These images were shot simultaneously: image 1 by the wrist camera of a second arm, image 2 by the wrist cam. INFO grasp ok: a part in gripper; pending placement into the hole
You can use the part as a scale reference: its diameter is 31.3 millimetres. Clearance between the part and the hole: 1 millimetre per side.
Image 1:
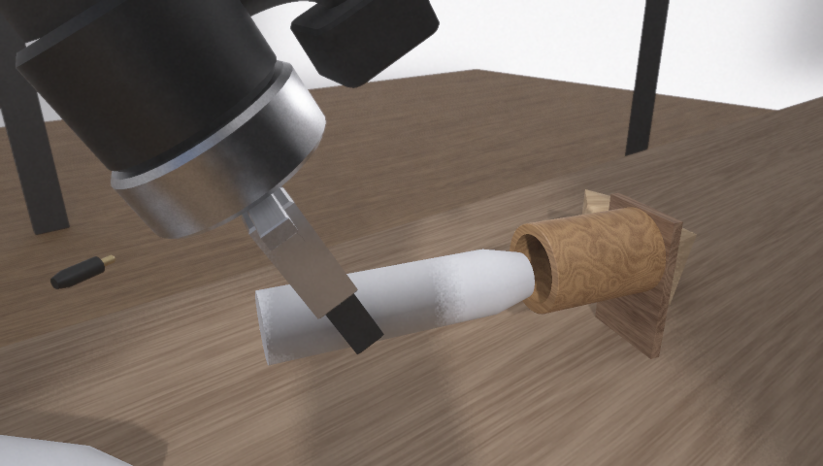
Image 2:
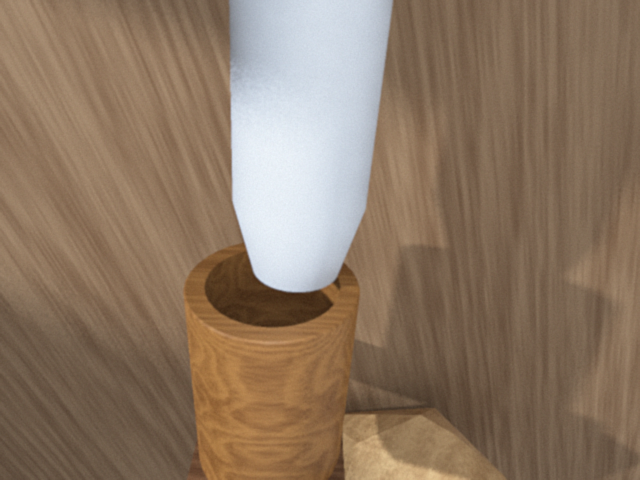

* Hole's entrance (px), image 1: x=532, y=269
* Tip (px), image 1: x=522, y=274
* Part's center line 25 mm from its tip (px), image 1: x=475, y=284
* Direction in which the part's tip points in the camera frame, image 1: [0.93, -0.16, 0.32]
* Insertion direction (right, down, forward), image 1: [0.93, -0.14, 0.33]
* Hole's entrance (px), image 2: x=273, y=283
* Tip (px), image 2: x=296, y=267
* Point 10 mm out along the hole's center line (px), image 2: x=274, y=248
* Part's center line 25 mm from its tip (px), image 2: x=301, y=175
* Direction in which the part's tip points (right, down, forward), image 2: [-0.07, 0.87, 0.49]
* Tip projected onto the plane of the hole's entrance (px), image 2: x=295, y=272
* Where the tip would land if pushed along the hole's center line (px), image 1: x=525, y=274
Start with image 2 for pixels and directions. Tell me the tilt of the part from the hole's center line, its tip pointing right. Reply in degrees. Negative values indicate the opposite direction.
-0.6
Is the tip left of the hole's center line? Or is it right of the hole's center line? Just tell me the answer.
Right
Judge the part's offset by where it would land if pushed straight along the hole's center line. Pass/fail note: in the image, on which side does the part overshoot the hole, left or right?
Right
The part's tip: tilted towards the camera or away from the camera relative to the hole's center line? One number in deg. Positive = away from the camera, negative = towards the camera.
-0.9
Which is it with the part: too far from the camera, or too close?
Too far from the camera, 5 mm.
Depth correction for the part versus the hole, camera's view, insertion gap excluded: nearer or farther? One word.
nearer
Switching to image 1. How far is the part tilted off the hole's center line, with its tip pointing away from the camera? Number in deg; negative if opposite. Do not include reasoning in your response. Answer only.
-1.0
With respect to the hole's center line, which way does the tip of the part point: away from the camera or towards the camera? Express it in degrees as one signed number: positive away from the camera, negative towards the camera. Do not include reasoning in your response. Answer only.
-1.0
